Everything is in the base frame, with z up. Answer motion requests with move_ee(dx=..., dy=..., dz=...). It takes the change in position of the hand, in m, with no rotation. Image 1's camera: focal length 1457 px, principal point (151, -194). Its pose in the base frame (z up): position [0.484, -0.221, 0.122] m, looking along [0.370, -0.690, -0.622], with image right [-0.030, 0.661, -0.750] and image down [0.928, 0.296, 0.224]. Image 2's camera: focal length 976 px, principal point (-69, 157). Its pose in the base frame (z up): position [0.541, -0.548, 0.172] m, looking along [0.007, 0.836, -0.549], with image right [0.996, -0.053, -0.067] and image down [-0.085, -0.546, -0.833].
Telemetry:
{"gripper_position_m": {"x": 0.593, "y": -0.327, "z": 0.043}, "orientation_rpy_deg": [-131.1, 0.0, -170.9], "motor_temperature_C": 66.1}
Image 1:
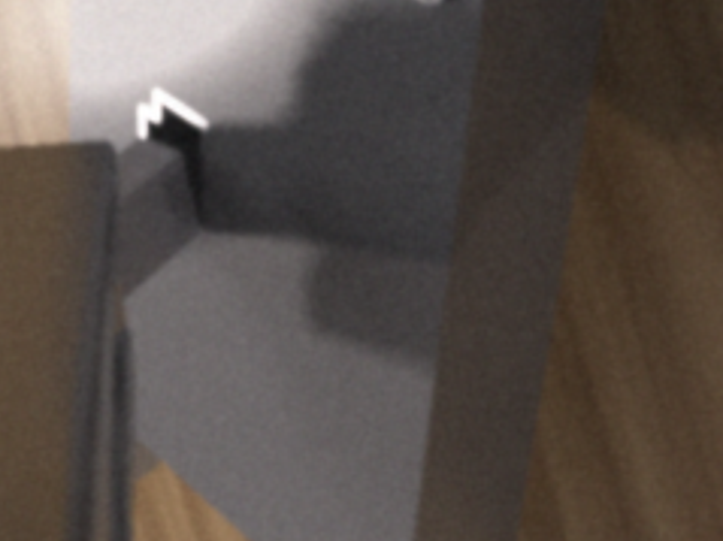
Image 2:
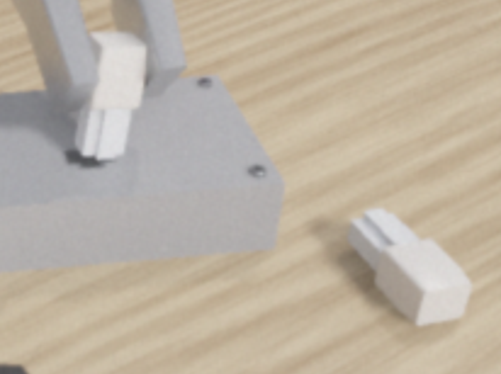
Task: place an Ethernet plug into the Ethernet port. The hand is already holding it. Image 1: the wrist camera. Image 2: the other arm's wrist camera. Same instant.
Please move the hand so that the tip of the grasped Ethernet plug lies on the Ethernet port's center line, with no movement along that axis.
move_ee(dx=-0.003, dy=0.000, dz=0.000)
